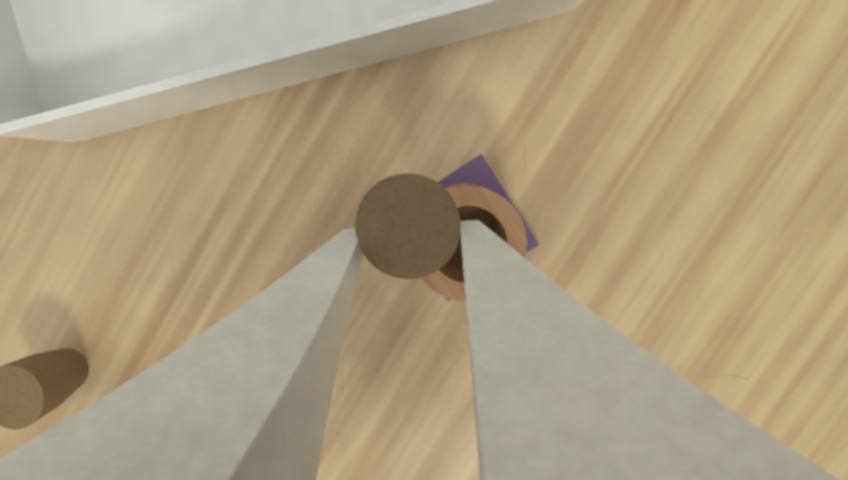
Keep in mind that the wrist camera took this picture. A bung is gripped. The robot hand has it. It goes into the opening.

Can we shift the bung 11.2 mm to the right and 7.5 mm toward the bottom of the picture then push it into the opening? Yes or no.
No. Swing the bung's tail end 2° to the right, pivoting on its leading end. Then make that move, and slide it straight in.
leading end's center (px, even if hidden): (420, 216)
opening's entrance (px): (468, 244)
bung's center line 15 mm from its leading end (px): (413, 221)
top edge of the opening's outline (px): (468, 205)
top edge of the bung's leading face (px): (420, 185)
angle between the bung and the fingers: 18°
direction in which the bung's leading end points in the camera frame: [0.09, -0.10, 0.99]
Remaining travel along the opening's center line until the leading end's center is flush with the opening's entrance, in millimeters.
Can't tell exactly when looking along the axis: roughly 0 to 12 mm. A side view would settle it.
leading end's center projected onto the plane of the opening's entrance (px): (422, 213)
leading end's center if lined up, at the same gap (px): (469, 249)
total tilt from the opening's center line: 2°
